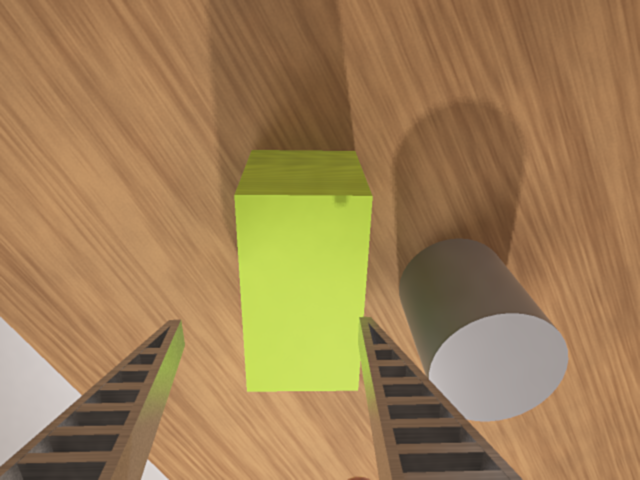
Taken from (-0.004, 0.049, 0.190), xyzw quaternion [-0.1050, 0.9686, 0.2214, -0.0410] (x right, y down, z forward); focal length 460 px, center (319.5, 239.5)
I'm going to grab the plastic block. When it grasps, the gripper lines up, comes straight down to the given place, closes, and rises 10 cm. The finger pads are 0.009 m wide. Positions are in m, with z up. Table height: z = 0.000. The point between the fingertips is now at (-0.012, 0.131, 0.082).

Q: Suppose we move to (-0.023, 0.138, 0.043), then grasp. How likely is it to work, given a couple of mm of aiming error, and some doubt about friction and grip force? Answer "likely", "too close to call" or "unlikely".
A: likely

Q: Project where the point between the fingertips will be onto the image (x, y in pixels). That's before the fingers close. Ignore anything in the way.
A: (303, 285)

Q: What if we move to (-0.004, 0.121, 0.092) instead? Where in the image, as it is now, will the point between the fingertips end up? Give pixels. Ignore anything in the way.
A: (247, 319)

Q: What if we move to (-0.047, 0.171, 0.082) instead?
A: (354, 444)

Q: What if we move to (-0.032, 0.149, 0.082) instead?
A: (325, 388)

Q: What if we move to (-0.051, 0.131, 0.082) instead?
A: (401, 352)

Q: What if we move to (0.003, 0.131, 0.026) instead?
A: (243, 237)

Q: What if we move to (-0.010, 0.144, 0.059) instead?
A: (262, 319)

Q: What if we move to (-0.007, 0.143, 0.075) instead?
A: (251, 347)
